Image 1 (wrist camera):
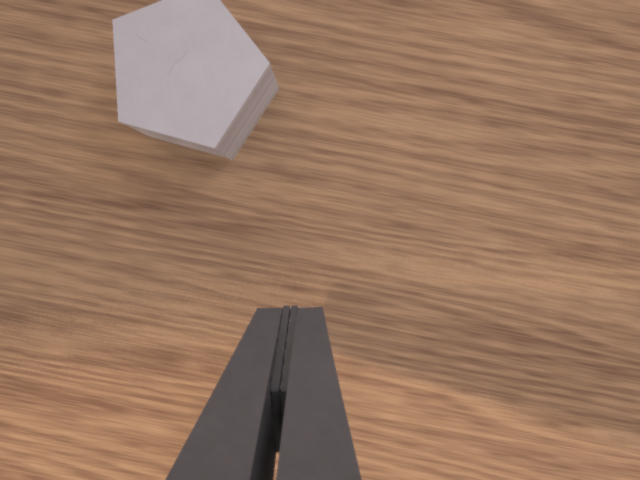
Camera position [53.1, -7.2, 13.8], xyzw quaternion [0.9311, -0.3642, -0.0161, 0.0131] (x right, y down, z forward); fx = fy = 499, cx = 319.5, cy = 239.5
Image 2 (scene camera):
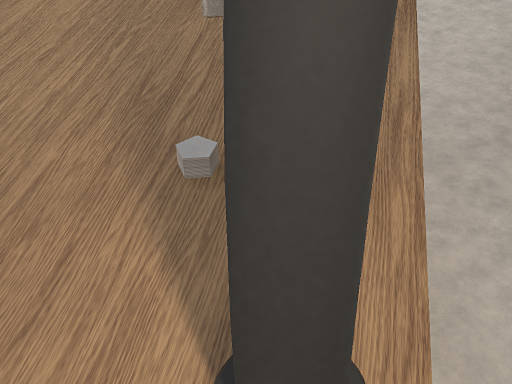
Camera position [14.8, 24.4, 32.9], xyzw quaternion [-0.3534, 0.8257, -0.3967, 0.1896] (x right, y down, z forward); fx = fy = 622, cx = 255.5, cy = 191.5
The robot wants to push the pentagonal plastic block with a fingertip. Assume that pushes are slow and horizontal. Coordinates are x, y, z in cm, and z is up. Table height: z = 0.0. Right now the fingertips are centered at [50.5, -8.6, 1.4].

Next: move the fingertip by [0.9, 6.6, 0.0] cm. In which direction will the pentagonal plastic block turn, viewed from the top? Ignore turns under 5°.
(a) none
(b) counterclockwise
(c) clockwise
c
